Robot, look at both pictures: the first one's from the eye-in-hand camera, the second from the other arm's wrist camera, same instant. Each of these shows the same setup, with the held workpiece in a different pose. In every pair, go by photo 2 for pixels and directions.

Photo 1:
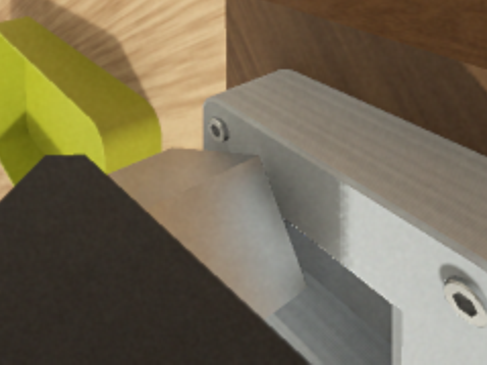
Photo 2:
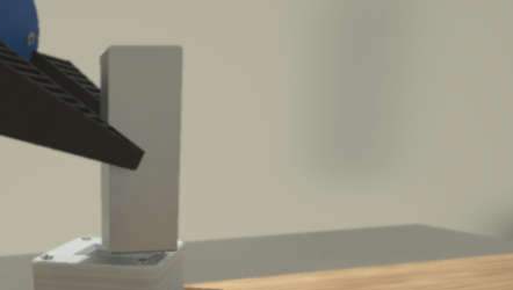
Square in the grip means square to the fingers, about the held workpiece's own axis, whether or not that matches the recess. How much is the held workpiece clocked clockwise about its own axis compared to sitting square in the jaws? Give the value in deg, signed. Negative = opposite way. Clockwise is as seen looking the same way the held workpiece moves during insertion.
-28.5

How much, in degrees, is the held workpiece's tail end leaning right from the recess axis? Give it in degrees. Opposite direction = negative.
1.0

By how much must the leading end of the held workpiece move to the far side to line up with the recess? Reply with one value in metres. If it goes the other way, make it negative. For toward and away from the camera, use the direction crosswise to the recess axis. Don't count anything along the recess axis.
0.0120

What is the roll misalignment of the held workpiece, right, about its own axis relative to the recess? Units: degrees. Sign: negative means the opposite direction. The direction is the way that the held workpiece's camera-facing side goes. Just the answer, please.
28.5

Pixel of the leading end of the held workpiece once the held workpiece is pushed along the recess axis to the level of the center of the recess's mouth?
x=138, y=256

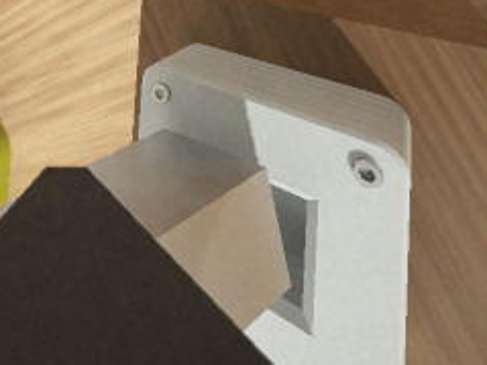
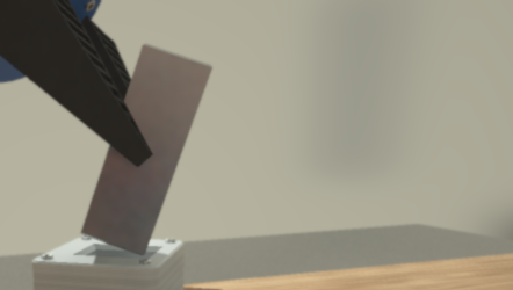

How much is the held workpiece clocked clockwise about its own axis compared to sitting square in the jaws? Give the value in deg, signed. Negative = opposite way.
-14.0

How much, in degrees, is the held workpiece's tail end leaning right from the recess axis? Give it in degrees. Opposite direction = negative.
20.0

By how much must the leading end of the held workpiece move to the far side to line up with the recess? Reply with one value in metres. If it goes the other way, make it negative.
0.0070

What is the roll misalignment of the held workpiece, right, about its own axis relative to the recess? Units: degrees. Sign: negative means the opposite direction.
14.0

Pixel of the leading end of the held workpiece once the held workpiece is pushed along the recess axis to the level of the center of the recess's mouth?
x=113, y=254

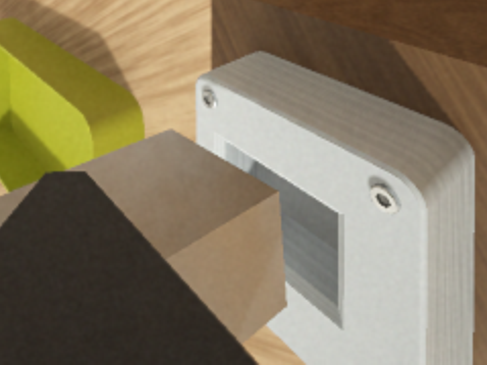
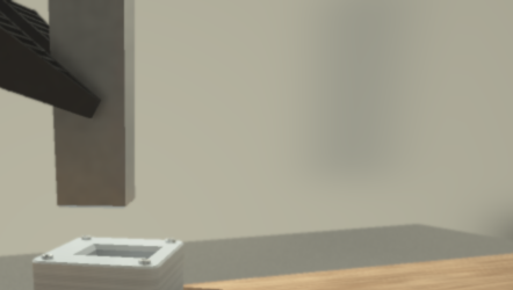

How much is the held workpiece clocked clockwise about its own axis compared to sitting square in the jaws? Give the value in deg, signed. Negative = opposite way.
-6.0

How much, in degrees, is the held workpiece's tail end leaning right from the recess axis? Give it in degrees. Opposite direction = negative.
0.3

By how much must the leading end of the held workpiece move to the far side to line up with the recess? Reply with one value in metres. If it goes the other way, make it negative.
0.0127

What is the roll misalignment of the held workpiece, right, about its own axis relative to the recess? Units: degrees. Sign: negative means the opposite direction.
6.0

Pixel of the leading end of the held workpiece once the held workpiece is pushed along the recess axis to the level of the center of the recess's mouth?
x=98, y=257

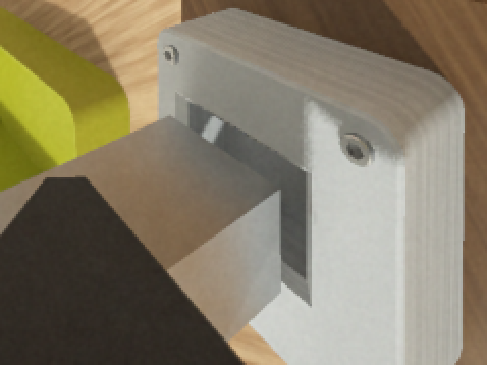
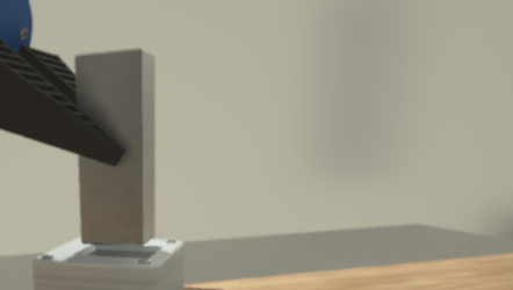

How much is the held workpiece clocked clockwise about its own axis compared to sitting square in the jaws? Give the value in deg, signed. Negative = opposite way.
0.0

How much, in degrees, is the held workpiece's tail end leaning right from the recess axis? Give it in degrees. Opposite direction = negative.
0.0

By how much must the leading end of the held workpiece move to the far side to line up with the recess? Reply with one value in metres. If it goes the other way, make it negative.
0.0000

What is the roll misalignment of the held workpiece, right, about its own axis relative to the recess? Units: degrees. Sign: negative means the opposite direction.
0.0

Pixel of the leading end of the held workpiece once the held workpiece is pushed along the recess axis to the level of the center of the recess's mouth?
x=119, y=250
